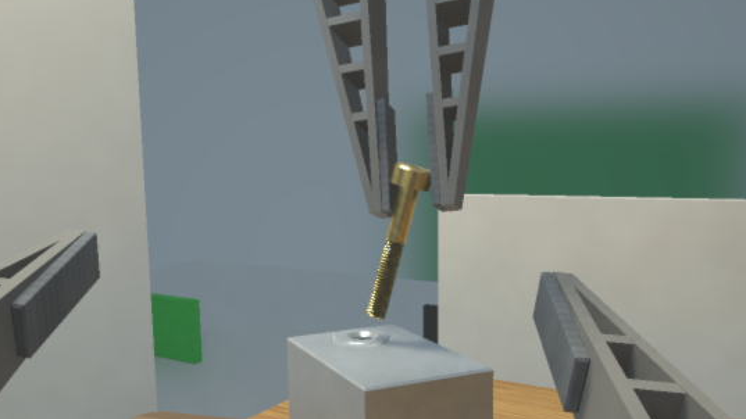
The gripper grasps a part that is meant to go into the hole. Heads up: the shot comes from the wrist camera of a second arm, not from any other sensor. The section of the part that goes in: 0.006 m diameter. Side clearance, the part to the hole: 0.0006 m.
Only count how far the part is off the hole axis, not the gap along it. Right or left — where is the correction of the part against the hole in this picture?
Left
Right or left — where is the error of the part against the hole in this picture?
Right
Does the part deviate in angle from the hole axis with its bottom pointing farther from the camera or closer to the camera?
Farther
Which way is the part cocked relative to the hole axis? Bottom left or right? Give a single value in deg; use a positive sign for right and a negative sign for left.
-15
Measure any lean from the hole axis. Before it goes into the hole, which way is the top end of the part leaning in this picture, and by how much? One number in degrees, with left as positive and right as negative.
-15°
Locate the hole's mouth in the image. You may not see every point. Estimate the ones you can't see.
(361, 335)
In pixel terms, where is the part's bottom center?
(375, 315)
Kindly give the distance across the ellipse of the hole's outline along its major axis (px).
24 px
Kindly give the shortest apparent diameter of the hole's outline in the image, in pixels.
6 px
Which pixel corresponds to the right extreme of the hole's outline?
(374, 335)
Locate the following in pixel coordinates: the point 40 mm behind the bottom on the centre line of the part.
(410, 185)
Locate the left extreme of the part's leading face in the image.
(366, 313)
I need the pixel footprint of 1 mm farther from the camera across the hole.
0.8
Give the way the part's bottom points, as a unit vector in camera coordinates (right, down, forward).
[-0.23, 0.94, 0.24]
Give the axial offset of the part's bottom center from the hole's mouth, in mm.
6.5 mm
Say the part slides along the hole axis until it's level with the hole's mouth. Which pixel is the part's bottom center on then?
(376, 336)
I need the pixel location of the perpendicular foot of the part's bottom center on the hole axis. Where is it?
(361, 314)
